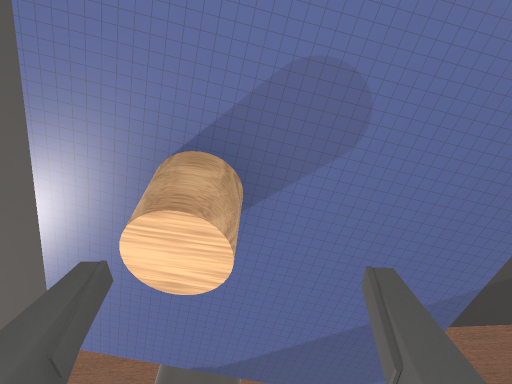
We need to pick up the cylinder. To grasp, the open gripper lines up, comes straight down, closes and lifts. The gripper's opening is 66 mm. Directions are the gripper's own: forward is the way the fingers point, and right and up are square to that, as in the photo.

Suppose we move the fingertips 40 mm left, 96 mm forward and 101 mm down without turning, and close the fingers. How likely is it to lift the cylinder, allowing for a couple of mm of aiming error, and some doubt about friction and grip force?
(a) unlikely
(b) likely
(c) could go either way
a
